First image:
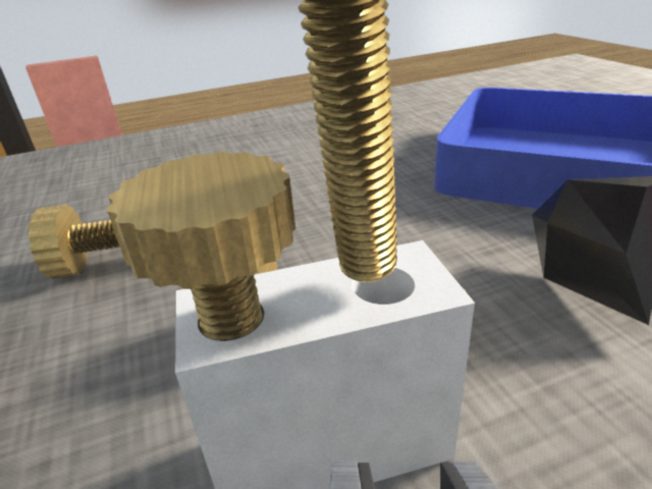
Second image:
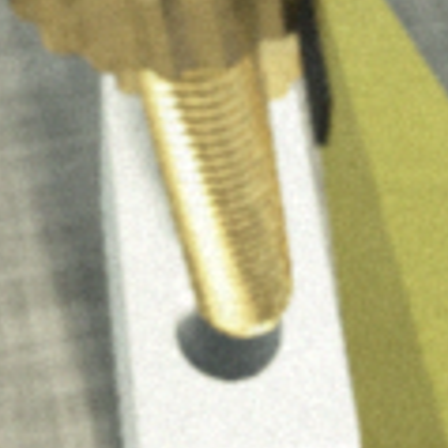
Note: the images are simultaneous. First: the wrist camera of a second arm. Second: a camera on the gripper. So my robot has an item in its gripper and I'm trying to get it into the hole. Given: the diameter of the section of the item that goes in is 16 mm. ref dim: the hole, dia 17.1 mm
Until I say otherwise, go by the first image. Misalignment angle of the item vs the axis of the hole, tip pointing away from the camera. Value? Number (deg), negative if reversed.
11
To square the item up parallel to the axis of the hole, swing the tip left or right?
left
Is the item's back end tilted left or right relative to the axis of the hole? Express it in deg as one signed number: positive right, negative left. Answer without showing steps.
-3
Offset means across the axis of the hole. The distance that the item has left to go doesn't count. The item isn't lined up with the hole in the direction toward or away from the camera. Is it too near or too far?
Too far
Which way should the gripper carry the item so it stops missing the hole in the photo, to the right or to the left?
It should carry it to the right.
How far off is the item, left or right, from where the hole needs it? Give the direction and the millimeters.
3.9 mm left
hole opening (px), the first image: (383, 284)
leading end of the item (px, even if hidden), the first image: (368, 262)
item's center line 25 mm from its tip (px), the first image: (360, 186)
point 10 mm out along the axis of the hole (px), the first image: (383, 253)
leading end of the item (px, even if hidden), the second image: (243, 288)
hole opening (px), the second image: (228, 328)
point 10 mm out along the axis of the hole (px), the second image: (233, 302)
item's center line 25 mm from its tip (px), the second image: (226, 201)
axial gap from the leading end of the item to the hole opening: 6.7 mm
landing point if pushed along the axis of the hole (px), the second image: (240, 305)
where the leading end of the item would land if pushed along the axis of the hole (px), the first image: (368, 282)
